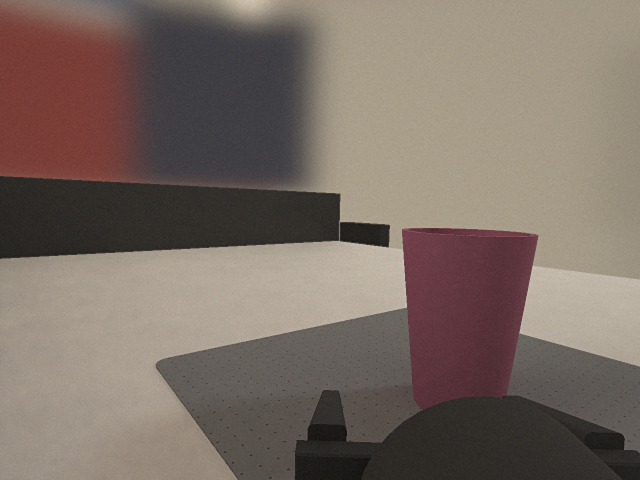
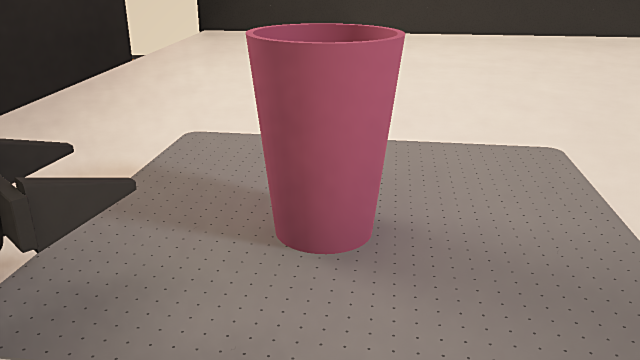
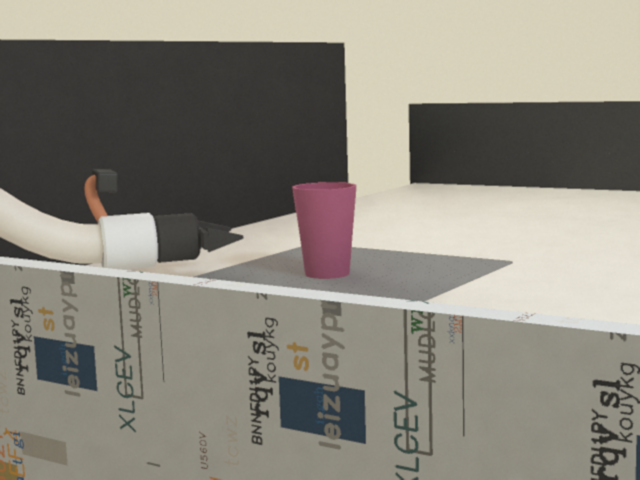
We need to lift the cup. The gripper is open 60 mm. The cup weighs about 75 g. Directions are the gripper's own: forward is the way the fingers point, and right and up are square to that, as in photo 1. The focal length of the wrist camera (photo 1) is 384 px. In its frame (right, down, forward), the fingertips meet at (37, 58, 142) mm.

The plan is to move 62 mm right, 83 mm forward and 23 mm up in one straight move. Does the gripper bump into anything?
Yes.

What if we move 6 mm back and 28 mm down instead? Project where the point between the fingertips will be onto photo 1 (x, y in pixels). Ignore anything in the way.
(420, 479)

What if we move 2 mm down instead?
(420, 401)

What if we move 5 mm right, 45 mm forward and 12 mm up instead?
(409, 326)
